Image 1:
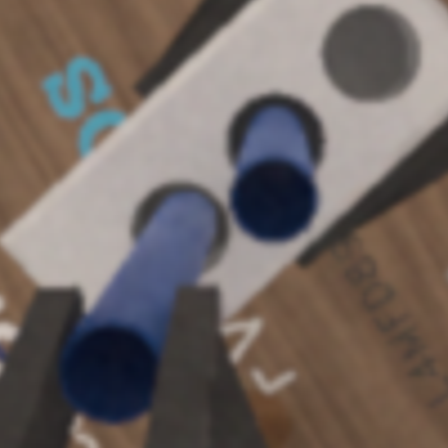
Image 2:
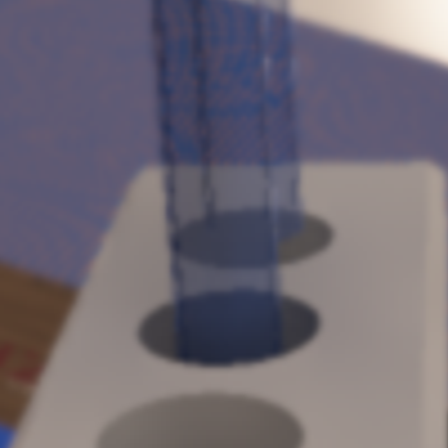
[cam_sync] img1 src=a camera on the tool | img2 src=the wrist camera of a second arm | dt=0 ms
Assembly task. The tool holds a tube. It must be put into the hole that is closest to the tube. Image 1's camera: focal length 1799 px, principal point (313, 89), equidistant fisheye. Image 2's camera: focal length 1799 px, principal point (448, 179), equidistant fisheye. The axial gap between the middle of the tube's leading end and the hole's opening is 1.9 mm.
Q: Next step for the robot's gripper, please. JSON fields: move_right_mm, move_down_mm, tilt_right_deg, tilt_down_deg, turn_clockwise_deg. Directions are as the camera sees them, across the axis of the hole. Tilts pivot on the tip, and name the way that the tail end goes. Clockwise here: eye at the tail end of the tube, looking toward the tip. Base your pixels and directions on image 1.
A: {"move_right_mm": -1.2, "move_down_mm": 2.0, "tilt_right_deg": 0, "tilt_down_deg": 0, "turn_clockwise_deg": 0}
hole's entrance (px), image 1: (180, 230)
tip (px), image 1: (187, 220)
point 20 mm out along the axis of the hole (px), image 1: (173, 243)
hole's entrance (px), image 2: (252, 237)
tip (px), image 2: (254, 227)
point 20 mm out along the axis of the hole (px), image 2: (241, 51)
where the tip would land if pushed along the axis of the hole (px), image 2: (255, 245)
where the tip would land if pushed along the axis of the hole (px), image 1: (187, 219)

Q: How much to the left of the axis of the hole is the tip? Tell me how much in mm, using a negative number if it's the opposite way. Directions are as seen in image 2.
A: -0.3

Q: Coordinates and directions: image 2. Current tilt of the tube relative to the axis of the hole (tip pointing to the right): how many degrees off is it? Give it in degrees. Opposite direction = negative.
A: 0
